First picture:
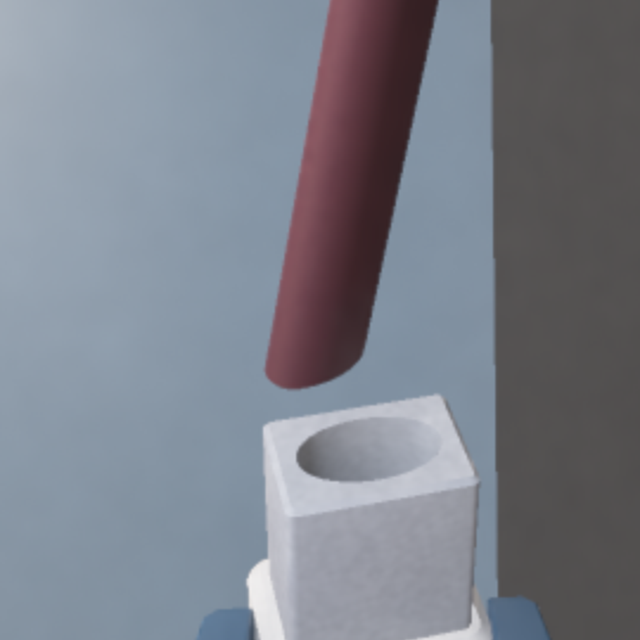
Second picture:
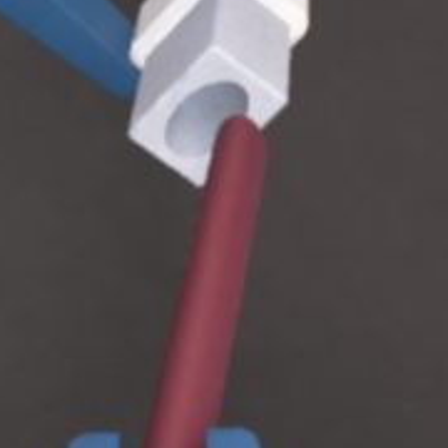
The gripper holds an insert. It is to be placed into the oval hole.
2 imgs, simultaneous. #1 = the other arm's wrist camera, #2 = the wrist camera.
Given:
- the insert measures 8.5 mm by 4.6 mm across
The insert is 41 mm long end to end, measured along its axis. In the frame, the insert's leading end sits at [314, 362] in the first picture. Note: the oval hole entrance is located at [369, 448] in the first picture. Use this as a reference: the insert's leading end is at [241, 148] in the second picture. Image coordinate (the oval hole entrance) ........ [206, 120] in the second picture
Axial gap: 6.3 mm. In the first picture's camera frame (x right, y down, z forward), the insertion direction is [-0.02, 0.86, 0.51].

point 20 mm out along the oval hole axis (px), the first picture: [371, 189]
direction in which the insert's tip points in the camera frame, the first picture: [-0.18, 0.88, 0.43]
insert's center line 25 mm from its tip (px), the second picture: [191, 385]
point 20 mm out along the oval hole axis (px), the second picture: [187, 259]
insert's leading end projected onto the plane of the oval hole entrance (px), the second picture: [244, 109]
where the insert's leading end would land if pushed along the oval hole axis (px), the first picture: [316, 437]
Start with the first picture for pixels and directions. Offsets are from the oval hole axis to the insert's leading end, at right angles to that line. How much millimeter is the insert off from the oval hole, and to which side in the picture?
3.5 mm to the left
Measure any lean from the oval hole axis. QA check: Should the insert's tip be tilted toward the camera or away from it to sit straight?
The tip should be tilted 4.3° away from the camera.
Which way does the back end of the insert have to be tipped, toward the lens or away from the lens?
Toward the lens
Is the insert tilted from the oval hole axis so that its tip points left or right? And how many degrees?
left, 9.9°
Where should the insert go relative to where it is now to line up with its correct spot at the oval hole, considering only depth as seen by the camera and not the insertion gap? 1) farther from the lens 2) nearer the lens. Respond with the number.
2
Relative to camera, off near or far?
Far
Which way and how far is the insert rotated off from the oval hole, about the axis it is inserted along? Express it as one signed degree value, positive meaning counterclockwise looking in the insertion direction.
+38.9°
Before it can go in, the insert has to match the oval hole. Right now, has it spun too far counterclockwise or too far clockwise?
counterclockwise
